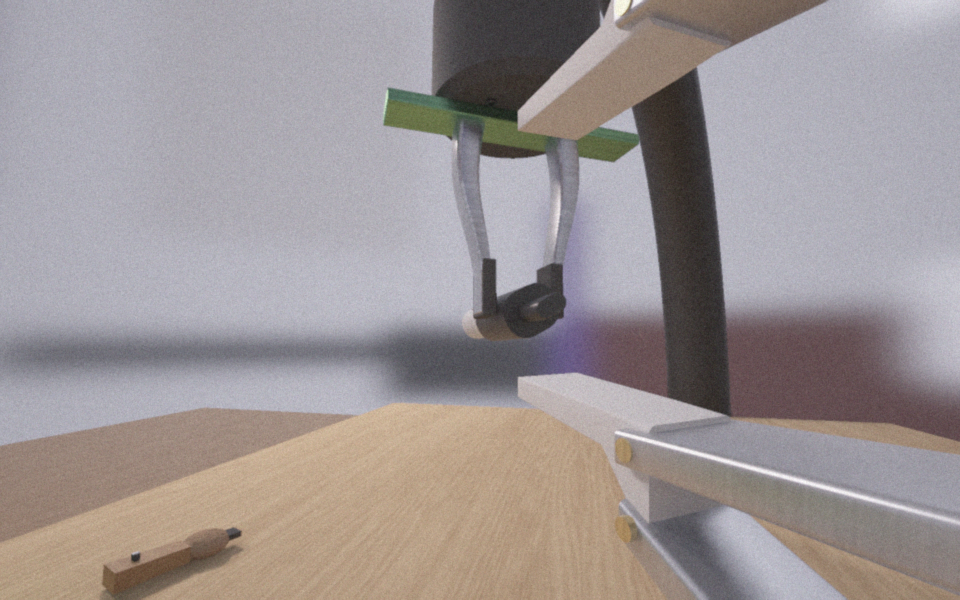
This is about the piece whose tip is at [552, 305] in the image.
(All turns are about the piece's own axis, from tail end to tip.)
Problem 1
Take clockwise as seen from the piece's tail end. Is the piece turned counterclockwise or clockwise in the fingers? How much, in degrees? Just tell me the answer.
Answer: 28° clockwise
